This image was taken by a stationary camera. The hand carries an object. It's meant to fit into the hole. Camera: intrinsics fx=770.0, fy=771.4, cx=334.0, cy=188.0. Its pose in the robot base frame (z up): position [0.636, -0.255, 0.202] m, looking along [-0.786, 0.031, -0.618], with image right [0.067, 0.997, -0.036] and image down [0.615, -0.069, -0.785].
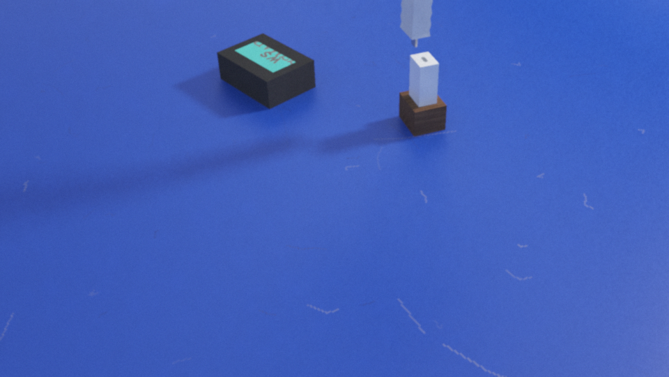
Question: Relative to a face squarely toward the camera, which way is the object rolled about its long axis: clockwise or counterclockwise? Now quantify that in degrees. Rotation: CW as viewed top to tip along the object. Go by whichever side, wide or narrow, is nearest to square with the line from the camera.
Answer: Hard to tell from this view: probably between 7° counterclockwise and 53° counterclockwise. A closer look or another angle would help.
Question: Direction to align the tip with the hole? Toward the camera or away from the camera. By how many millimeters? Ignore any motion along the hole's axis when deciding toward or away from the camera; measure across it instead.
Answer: toward, 7 mm
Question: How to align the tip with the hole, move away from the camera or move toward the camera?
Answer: toward
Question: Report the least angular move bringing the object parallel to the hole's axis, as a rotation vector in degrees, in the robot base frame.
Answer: [1, -2, 0]
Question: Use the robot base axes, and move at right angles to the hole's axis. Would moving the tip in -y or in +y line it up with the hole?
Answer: +y
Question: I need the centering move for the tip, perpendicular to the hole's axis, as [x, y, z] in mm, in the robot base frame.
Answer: [8.0, 3.5, 0.0]
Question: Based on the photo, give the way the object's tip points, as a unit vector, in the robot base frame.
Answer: [-0.03, -0.02, -1.00]
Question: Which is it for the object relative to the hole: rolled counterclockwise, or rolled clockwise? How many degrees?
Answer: Unclear from this view: probably between 36° clockwise and 10° counterclockwise. I'd look again from closer, or from another side.
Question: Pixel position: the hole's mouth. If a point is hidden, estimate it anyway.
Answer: [424, 59]
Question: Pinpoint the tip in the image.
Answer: [414, 44]
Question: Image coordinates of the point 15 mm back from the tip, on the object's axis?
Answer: [415, 14]
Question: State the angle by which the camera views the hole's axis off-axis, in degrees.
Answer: 61°
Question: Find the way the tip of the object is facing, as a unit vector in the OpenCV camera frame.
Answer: [0.01, 0.77, 0.64]
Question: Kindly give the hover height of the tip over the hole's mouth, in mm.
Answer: 3 mm
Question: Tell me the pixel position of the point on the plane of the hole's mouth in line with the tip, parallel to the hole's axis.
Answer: [414, 51]
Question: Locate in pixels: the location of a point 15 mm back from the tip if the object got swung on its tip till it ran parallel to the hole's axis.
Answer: [415, 14]
